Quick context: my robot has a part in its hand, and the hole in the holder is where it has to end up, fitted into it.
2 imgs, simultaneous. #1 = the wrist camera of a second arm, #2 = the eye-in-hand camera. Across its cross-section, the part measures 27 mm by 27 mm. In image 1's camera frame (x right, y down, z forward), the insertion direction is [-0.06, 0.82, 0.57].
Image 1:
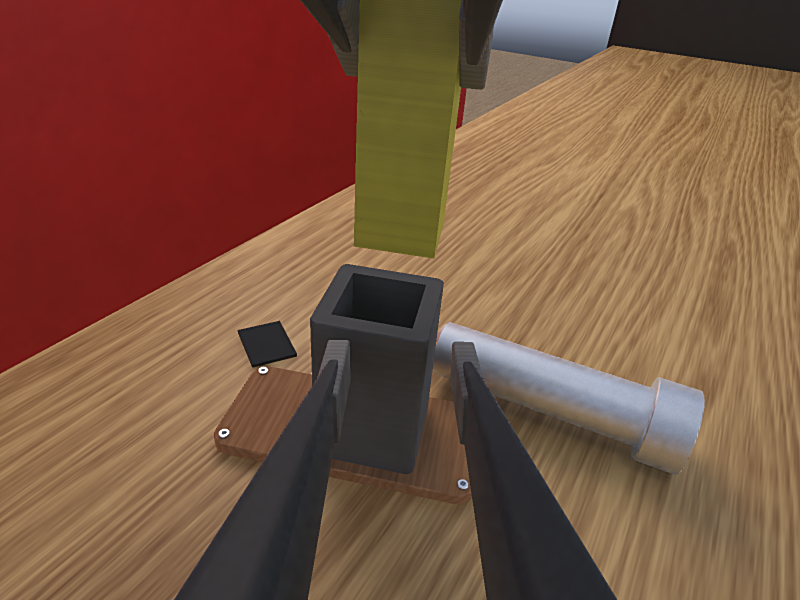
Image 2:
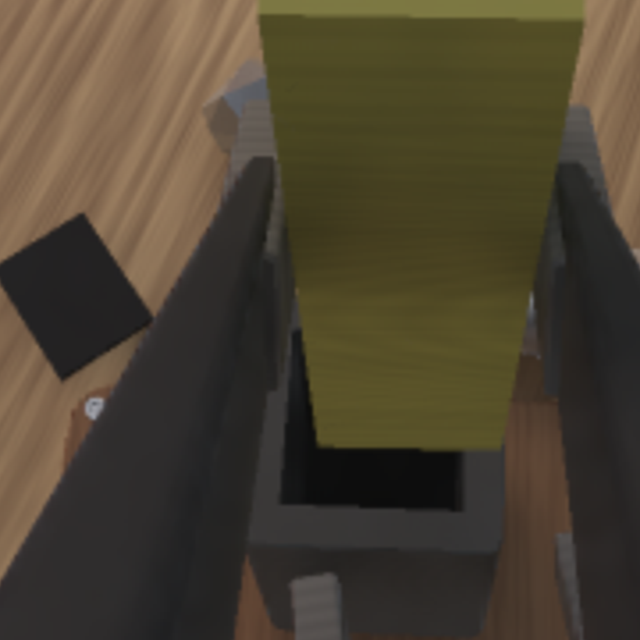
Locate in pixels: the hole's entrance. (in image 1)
(380, 298)
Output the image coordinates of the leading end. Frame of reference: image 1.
(400, 234)
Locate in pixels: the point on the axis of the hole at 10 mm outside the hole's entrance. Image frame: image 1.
(382, 276)
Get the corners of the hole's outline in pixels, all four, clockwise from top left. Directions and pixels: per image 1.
(353, 272), (426, 284), (412, 328), (330, 314)
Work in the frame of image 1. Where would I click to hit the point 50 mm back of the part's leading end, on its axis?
(412, 83)
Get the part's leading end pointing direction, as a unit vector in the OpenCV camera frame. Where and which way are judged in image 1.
[-0.06, 0.82, 0.57]
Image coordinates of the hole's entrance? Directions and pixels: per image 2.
(375, 416)
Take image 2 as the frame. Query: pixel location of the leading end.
(410, 360)
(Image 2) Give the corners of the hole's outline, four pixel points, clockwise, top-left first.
(292, 328), (466, 334), (463, 511), (279, 504)
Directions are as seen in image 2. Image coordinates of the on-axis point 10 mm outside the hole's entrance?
(374, 397)
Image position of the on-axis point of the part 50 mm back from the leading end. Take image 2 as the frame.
(414, 224)
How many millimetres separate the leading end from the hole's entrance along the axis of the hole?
28.2 mm
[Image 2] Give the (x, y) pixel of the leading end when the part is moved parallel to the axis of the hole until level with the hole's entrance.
(410, 417)
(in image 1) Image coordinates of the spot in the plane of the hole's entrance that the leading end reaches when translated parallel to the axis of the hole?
(396, 301)
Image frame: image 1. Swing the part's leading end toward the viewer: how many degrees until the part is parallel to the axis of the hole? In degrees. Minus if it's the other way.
0.1
